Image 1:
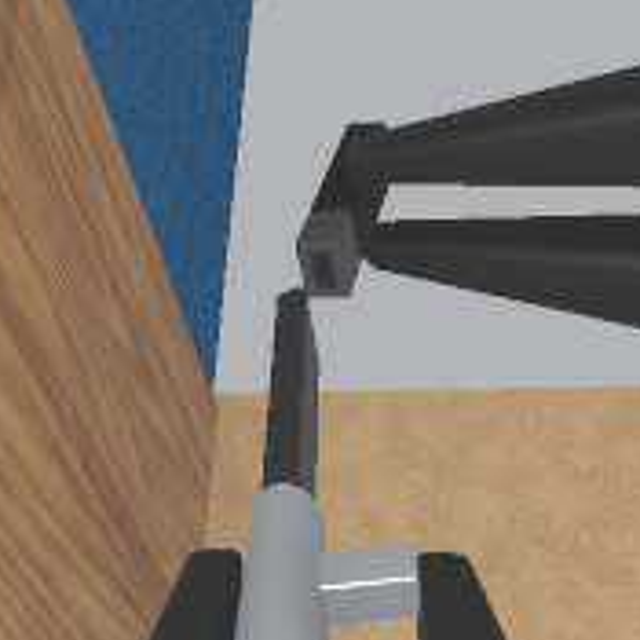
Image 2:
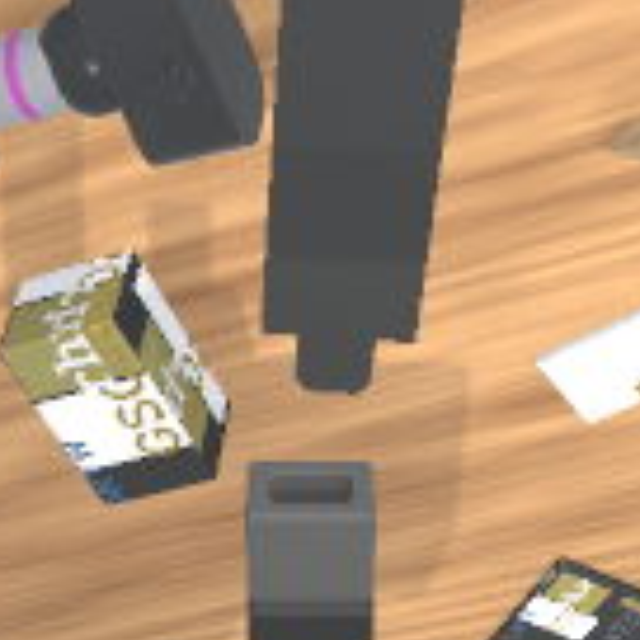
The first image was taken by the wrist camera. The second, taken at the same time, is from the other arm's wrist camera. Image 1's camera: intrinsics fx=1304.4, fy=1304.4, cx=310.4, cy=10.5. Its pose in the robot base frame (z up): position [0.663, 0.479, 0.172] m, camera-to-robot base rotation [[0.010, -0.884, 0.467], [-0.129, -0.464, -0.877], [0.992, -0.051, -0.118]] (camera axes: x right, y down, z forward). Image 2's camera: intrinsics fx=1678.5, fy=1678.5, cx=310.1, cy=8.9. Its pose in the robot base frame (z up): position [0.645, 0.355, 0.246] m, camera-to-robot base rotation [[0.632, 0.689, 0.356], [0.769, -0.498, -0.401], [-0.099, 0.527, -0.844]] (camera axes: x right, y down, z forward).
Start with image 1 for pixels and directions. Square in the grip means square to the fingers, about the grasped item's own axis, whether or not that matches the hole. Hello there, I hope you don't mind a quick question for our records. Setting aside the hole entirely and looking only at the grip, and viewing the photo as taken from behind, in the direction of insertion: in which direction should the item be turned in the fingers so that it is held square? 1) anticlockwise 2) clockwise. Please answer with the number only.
2
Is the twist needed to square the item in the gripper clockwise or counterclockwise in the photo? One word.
clockwise
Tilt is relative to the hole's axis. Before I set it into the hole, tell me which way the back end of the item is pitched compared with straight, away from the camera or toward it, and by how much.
Toward the camera by 9.8°
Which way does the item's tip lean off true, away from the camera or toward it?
Away
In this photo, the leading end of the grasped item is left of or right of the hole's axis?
Left
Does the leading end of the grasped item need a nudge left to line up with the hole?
No
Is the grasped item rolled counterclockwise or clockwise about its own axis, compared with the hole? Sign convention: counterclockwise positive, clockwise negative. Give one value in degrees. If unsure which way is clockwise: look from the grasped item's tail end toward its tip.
-1.8
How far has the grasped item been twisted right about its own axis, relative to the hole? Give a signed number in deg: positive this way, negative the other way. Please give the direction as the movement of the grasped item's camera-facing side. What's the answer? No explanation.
+1.8
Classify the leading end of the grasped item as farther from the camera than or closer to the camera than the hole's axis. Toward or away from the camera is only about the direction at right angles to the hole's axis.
Closer
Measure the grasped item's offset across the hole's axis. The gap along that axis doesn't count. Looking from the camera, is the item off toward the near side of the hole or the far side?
Near side
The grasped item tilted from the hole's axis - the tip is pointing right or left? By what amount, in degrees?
Left, 10.2 degrees
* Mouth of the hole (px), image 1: (322, 271)
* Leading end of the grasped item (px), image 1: (299, 300)
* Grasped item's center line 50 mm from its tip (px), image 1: (288, 529)
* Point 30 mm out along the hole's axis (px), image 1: (272, 397)
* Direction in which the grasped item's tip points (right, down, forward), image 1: [0.02, -0.32, 0.95]
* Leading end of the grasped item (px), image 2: (331, 383)
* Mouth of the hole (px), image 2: (310, 486)
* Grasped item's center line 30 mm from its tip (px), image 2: (360, 104)
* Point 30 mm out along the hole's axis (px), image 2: (310, 172)
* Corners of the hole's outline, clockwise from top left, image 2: (268, 472), (352, 472), (353, 501), (267, 501)
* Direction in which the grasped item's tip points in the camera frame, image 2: [-0.06, 0.80, 0.60]
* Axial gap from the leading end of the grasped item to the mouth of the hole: 9.9 mm
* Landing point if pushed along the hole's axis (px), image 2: (331, 480)
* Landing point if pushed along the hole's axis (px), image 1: (315, 262)
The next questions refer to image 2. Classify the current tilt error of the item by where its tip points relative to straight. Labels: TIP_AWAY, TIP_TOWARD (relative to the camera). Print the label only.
TIP_AWAY
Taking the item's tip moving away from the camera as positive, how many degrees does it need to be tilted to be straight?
-13.6°
